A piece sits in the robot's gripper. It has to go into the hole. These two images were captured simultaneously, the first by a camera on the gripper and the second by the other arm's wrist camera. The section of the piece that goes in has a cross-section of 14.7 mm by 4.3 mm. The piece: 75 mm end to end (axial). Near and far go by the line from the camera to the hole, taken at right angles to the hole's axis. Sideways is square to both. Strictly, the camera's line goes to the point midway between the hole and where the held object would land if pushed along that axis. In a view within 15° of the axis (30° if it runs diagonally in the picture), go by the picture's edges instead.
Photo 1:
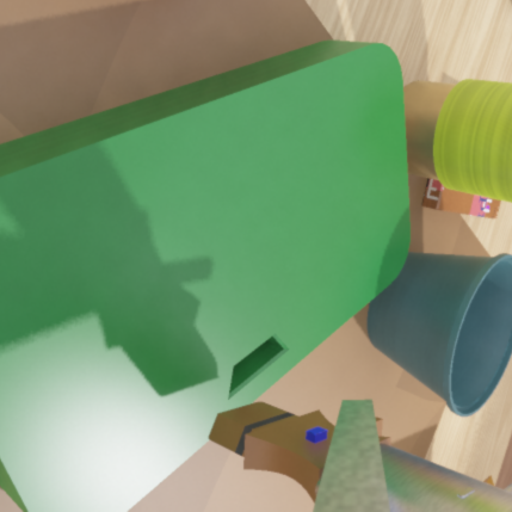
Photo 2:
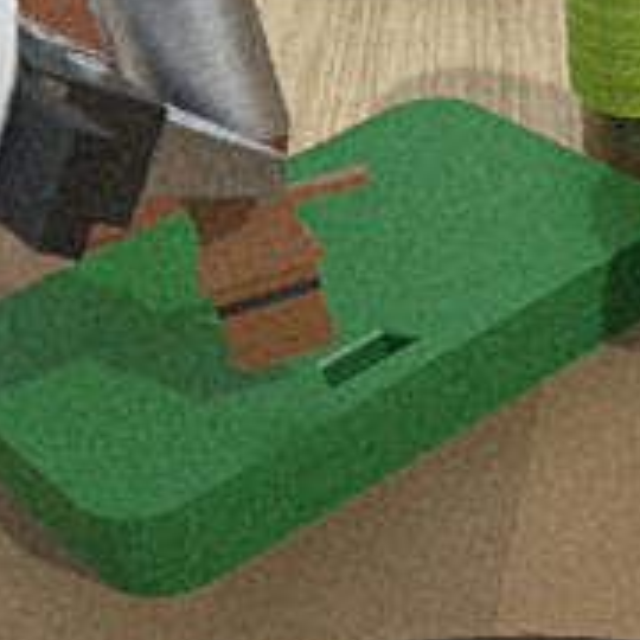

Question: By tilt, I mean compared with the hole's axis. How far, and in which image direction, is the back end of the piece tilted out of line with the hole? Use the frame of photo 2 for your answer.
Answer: 5° to the left
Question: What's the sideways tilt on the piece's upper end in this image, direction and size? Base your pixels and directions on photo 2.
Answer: Left, 5°
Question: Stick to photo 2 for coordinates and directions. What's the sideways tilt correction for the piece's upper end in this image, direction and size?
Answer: Right, 5°
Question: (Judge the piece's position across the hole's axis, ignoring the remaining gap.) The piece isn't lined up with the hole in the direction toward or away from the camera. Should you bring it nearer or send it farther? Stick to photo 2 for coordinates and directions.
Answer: Farther
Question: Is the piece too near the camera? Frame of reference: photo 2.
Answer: Yes
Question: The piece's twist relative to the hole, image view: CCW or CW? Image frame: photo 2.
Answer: CW
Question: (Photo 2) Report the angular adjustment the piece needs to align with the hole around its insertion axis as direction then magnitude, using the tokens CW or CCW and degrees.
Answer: CCW 26
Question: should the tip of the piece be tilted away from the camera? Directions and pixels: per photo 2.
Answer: yes
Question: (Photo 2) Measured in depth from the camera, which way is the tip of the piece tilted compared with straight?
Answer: Toward the camera
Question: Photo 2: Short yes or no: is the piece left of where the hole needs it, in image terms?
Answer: Yes
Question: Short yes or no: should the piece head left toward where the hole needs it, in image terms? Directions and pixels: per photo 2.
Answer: No
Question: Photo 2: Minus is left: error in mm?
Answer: -10.9 mm
